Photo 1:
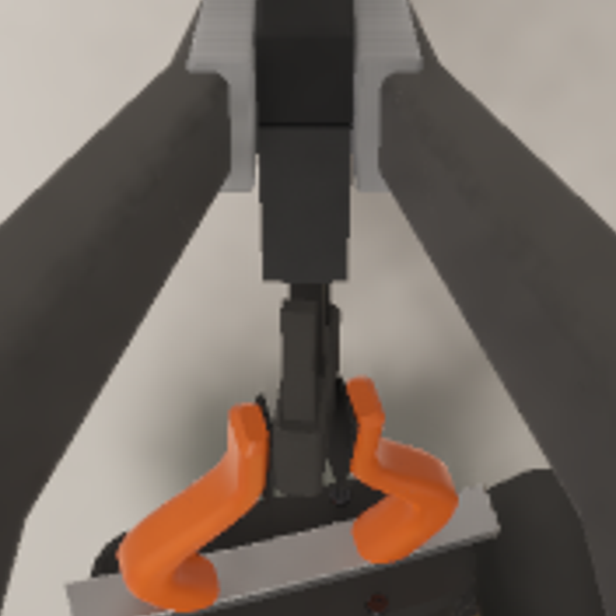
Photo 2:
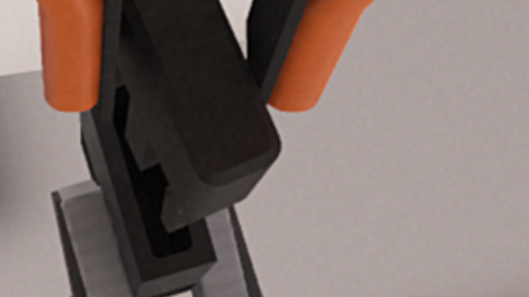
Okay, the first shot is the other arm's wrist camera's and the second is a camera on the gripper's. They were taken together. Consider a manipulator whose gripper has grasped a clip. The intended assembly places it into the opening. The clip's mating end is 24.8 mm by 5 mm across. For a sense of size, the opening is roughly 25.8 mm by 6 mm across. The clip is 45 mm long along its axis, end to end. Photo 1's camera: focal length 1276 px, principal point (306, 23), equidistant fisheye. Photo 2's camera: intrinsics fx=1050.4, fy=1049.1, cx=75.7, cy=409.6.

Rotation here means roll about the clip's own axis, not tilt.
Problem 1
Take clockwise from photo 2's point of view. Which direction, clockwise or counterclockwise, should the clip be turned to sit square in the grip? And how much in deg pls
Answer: 24° clockwise
